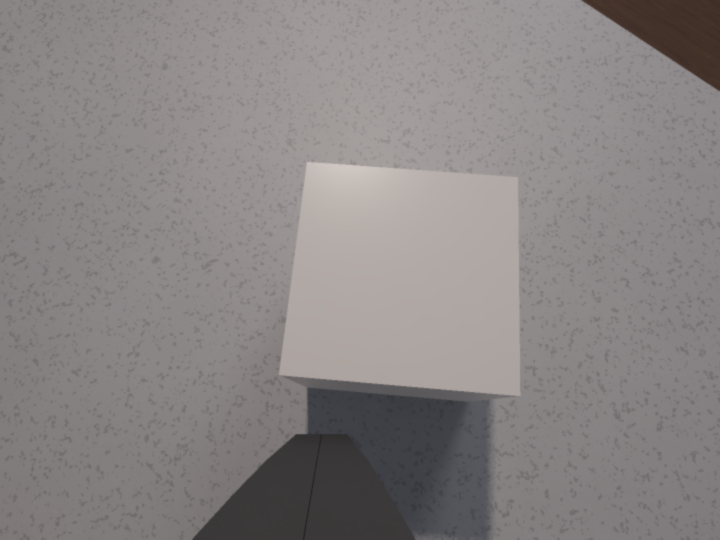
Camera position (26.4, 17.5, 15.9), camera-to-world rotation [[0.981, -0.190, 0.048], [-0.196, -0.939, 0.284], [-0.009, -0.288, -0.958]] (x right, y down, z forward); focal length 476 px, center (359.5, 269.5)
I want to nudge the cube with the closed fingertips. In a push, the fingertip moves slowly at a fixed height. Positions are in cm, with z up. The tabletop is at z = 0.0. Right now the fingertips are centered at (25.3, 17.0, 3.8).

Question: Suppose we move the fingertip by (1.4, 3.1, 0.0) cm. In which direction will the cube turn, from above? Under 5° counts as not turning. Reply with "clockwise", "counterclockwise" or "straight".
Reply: clockwise

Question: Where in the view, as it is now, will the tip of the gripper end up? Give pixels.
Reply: (353, 306)

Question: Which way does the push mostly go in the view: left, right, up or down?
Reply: up

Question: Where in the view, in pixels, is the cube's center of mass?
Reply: (398, 296)

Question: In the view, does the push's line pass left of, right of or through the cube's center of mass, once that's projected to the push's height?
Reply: Left of it
